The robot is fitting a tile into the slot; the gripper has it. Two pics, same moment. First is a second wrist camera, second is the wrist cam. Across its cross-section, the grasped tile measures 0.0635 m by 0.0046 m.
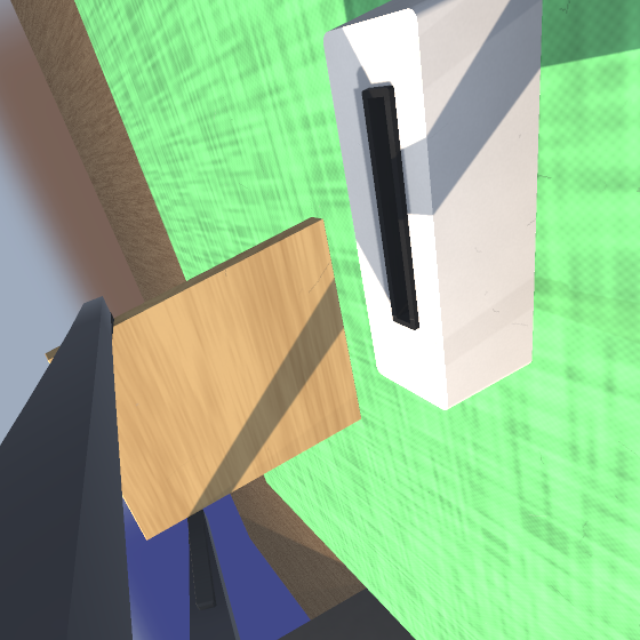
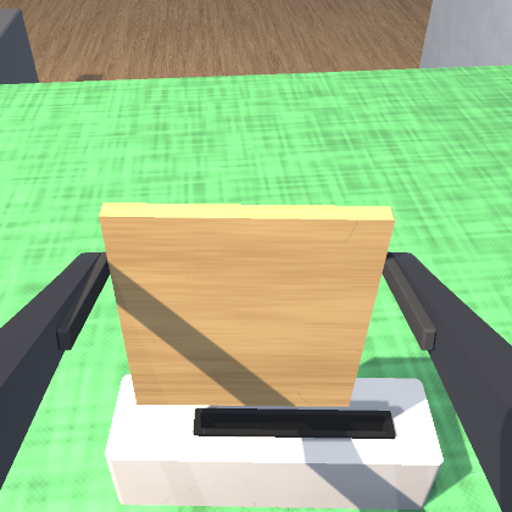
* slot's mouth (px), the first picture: (391, 222)
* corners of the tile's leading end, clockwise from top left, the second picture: (139, 391), (346, 393), (348, 407), (136, 405)
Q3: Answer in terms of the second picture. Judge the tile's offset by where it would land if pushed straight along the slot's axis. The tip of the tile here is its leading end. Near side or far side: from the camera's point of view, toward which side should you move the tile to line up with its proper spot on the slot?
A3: Far side
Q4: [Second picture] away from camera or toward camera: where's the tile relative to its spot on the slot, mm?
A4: toward camera, 9.5 mm
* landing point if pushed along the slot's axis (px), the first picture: (419, 284)
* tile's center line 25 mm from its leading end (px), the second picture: (244, 349)
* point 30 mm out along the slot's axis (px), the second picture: (298, 368)
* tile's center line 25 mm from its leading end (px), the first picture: (262, 369)
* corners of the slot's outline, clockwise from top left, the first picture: (367, 98), (383, 96), (410, 323), (396, 318)
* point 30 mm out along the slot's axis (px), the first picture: (298, 271)
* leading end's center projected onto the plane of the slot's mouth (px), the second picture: (243, 444)
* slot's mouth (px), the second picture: (293, 421)
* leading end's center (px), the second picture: (243, 399)
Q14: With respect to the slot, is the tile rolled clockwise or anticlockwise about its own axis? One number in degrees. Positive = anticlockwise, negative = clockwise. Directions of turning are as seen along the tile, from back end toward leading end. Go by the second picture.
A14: 1
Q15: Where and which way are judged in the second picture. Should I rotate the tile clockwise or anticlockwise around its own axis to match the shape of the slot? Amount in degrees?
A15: 1° clockwise
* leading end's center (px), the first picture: (339, 327)
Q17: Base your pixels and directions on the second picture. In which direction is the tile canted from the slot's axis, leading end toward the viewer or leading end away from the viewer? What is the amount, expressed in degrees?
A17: 2° away
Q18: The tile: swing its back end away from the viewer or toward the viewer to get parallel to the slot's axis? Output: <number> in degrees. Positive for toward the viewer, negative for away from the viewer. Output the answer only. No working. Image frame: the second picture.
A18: -2
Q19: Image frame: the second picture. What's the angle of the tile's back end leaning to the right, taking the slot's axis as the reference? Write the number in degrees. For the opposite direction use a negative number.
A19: 1
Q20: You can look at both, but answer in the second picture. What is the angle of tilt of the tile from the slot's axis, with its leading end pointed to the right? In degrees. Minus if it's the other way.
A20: -1
